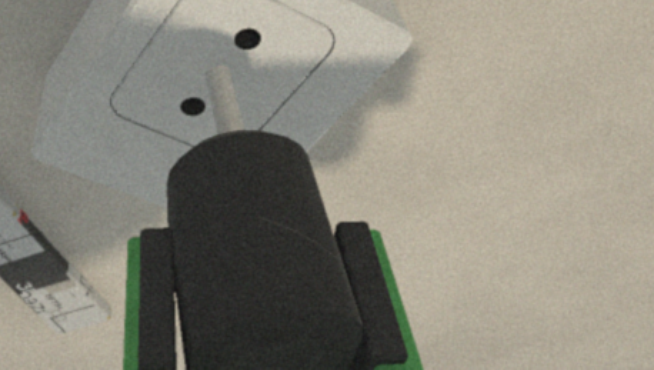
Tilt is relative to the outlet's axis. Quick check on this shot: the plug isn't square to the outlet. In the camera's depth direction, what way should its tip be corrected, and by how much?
Away from the camera, 8.3°
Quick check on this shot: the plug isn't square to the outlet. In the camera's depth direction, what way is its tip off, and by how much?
Toward the camera, 8.3°
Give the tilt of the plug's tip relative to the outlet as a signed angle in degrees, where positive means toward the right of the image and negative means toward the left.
-4.7°
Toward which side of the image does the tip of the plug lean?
Left
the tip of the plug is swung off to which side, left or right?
left
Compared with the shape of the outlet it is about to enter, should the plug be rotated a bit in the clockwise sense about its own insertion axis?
Yes
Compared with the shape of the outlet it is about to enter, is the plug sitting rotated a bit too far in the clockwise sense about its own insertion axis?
No
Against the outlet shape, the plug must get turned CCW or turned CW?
CW
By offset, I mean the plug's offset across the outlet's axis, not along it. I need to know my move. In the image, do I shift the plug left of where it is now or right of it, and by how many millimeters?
Right of it, 1.4 mm
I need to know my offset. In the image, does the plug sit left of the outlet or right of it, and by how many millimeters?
Left of it, 1.4 mm
